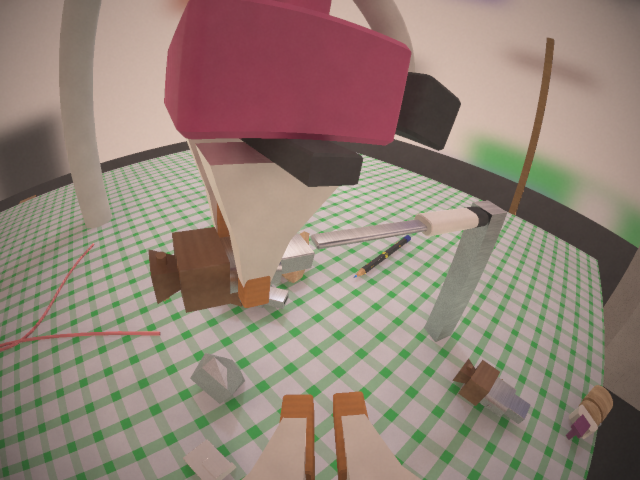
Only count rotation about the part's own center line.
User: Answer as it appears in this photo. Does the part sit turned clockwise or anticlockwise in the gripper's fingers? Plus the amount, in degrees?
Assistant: clockwise, 5°
